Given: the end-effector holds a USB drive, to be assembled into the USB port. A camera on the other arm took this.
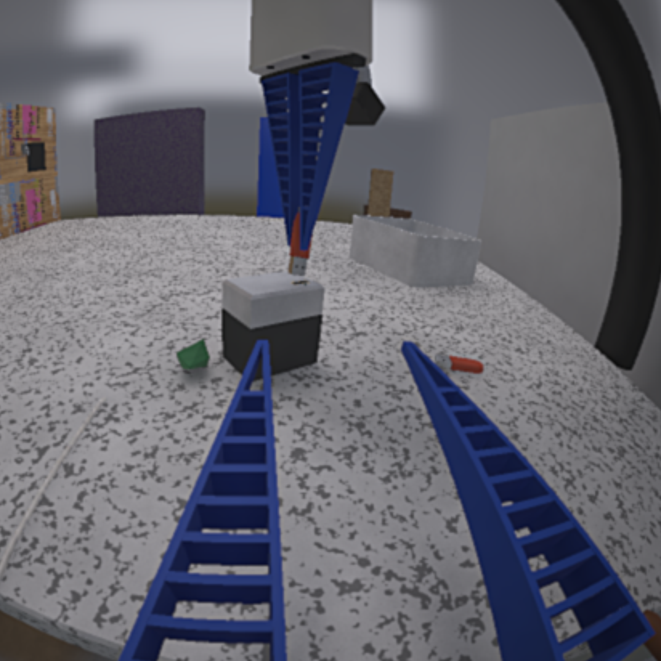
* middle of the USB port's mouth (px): (300, 282)
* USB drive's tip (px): (296, 275)
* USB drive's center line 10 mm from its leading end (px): (298, 260)
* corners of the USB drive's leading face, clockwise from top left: (287, 273), (300, 275), (305, 276), (291, 274)
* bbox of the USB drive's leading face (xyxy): [287, 273, 305, 276]
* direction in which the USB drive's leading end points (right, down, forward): [-0.14, 0.95, 0.27]
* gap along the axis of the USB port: 4.7 mm
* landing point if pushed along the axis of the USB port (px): (295, 281)
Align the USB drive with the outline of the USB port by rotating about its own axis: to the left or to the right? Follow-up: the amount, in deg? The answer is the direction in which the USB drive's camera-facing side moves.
Hard to tell from this view: probably between 39° left and 3° right. A closer look or another angle would help.
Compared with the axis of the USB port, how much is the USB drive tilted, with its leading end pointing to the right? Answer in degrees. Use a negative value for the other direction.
-5
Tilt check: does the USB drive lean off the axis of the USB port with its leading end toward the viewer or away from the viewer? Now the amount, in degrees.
14° toward
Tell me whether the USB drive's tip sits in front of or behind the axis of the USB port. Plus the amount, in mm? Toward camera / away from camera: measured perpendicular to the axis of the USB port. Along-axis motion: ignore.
Can't tell exactly from this view: probably between 12.0 mm in front and 3.0 mm behind. I'd look again from closer, or from another side.
